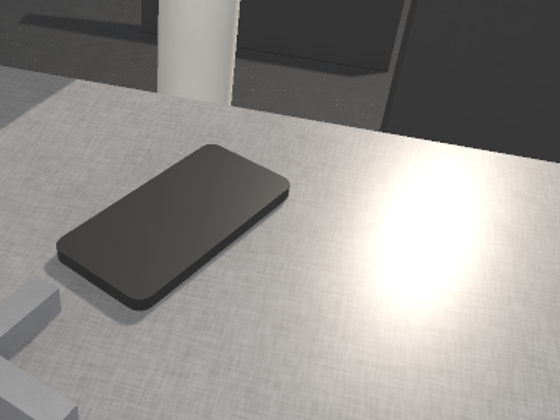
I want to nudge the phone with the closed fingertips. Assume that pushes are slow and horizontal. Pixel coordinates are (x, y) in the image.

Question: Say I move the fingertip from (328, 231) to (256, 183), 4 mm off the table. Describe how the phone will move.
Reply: It slides, and turns counterclockwise by about 15° (seen from above).
